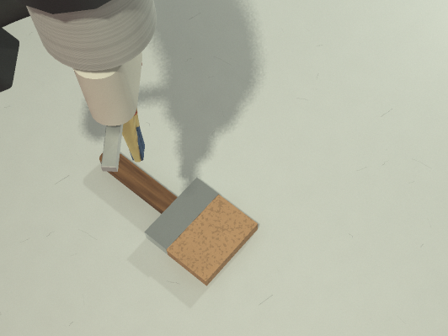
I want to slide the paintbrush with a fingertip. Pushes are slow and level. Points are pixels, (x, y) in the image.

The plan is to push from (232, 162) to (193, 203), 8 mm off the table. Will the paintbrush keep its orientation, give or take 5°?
Yes
